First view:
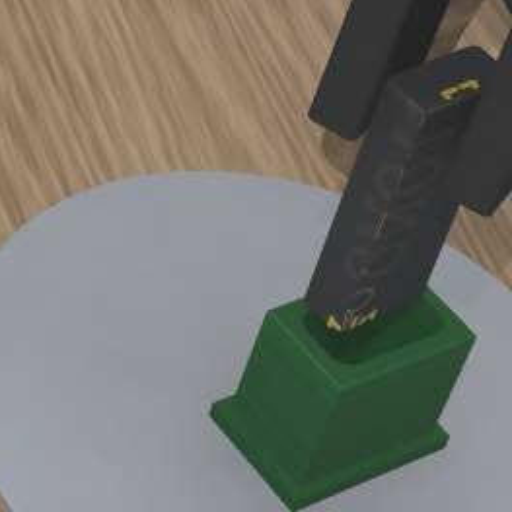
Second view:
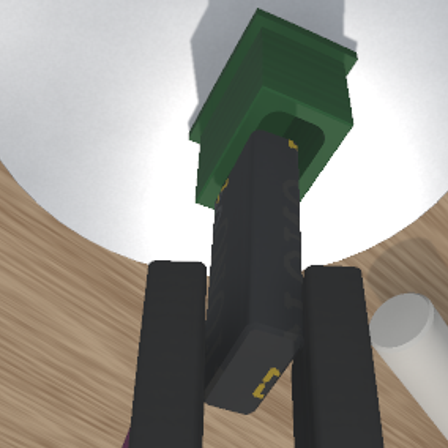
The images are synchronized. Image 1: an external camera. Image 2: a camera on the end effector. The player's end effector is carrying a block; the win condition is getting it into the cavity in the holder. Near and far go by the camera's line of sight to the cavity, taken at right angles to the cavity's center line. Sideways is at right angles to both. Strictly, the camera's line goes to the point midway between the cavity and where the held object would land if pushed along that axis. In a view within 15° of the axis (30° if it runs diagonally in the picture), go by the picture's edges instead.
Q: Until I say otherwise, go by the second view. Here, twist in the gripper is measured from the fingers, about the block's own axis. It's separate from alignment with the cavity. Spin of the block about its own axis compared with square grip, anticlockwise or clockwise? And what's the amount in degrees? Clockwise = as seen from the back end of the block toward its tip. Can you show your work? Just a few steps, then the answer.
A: Across its tip, its midline runs from (236, 167) to (273, 180)
Square in the fingers, that would run from (234, 173) to (275, 175)
So it's rolled about 21° clockwise
=> 21° clockwise

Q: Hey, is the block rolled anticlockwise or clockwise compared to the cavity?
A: Anticlockwise

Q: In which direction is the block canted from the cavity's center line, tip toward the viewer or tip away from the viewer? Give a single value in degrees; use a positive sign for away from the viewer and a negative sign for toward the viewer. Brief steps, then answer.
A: If it were straight, the block would be seen about 37° from end-on
It's seen about 37° from end-on
Its back end leans 37 - 37 = 0°
=> 0

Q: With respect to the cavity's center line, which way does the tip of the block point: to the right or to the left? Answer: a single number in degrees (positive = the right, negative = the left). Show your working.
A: Tip at (255, 174)
30 mm back along its center line: (252, 293)
If it were straight, that would be at (254, 292)
The difference has a component of 2.1 px to the left
At about 6.55 px/mm, that's 2.1 / 6.55 = 0.3 mm
Its back end leans asin(0.3 / 30) = 1° that way, so its tip points to the right
=> 1

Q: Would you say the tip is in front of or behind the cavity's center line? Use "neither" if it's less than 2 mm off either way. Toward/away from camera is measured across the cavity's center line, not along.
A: neither
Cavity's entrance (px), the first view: (373, 321)
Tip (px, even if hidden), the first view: (362, 298)
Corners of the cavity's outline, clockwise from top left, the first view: (293, 316), (402, 275), (452, 327), (342, 370)
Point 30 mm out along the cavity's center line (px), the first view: (432, 182)
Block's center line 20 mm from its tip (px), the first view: (399, 205)
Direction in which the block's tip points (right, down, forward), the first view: [-0.15, 0.76, 0.63]
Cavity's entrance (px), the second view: (271, 165)
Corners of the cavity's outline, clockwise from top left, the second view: (270, 105), (331, 131), (272, 220), (214, 198)
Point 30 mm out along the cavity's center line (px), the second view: (273, 280)
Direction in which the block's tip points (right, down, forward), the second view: [0.01, -0.80, 0.60]
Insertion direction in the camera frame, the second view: [0.00, -0.79, 0.61]
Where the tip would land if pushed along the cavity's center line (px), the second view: (255, 164)
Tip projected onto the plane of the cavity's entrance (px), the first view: (357, 311)

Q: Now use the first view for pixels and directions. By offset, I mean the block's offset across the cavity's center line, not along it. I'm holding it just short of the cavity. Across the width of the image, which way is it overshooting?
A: To the left.

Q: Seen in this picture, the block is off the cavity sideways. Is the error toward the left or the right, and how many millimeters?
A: Toward the left, 2.9 mm
